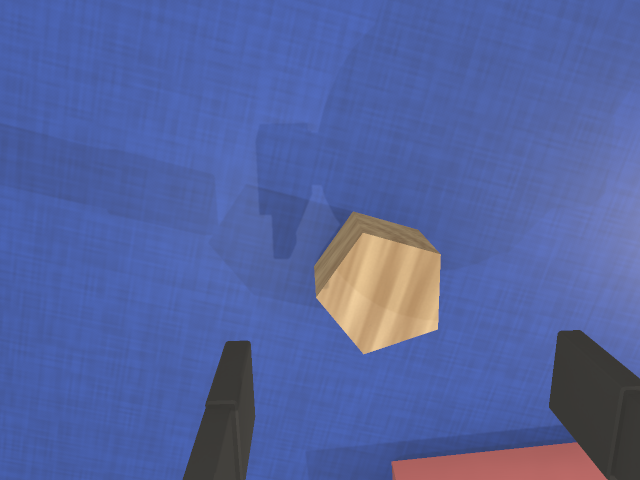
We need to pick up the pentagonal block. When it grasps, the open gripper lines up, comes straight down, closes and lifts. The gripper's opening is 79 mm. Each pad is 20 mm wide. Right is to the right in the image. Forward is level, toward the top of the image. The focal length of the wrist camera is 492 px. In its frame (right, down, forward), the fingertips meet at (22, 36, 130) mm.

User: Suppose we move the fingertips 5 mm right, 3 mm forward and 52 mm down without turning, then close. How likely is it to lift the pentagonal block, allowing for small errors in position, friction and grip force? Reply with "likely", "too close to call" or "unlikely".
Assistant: too close to call

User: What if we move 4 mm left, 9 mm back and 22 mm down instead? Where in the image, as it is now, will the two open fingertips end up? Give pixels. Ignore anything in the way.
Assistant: (247, 368) and (500, 360)

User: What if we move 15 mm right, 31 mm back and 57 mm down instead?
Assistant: (309, 370) and (509, 363)

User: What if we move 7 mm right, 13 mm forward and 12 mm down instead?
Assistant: (282, 314) and (563, 306)

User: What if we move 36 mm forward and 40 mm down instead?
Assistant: (261, 213) and (506, 207)

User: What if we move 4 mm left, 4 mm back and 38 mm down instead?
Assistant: (252, 330) and (483, 323)

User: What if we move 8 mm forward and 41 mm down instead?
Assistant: (264, 292) and (496, 285)

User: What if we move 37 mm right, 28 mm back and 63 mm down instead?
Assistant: (363, 355) and (557, 349)
